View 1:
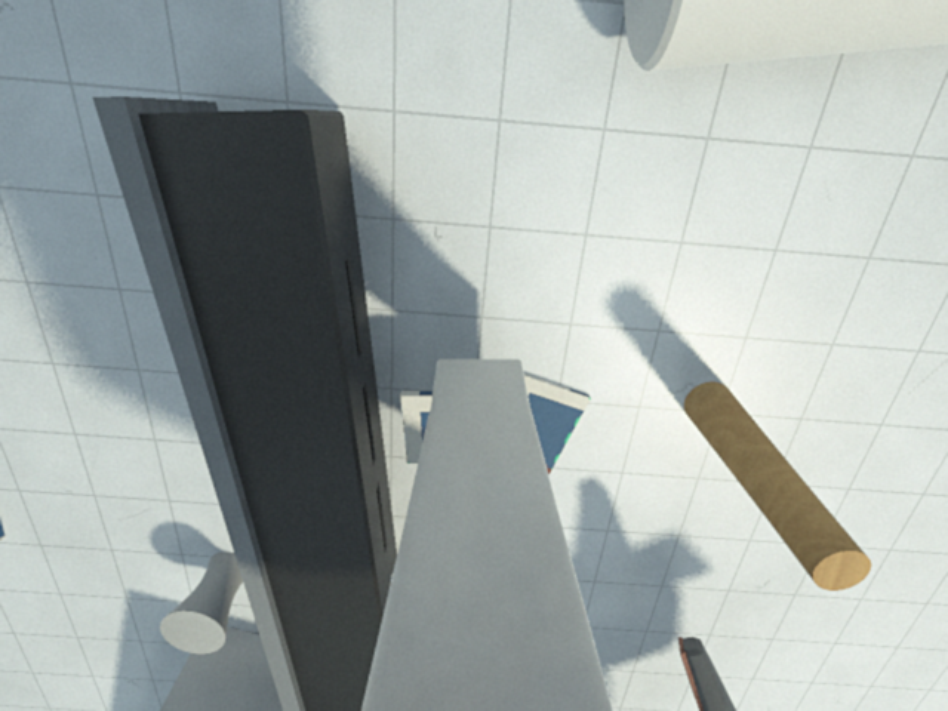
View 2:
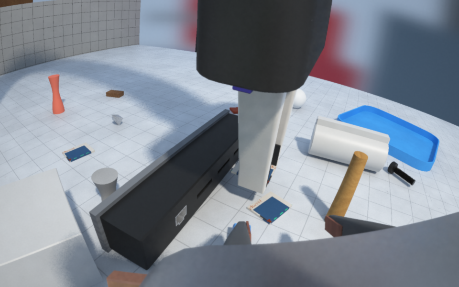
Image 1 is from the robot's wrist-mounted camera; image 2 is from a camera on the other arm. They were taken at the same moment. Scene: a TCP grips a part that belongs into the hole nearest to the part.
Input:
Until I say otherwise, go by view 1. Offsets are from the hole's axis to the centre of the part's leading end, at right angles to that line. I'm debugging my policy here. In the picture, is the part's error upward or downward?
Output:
Downward
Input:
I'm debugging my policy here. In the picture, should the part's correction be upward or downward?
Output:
Upward
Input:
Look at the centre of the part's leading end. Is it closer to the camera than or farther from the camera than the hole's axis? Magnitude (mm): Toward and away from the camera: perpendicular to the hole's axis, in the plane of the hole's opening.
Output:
closer, 5.3 mm
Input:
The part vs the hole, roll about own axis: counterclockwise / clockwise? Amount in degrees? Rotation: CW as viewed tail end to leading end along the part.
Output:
counterclockwise, 7°
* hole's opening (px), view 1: [369, 425]
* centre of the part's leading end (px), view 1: [404, 429]
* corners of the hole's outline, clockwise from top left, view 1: [365, 384], [375, 457], [373, 464], [363, 389]
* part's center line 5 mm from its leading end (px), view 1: [422, 429]
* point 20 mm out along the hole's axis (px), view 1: [439, 424]
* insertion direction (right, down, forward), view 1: [-1.00, 0.02, 0.02]
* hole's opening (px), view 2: [224, 166]
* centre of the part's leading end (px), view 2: [237, 163]
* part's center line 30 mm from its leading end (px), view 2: [270, 174]
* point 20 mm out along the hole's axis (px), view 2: [245, 172]
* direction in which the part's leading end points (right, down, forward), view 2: [-0.90, -0.29, 0.32]
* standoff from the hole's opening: 10.8 mm
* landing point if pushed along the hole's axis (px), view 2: [225, 160]
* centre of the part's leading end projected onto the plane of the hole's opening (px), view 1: [365, 429]
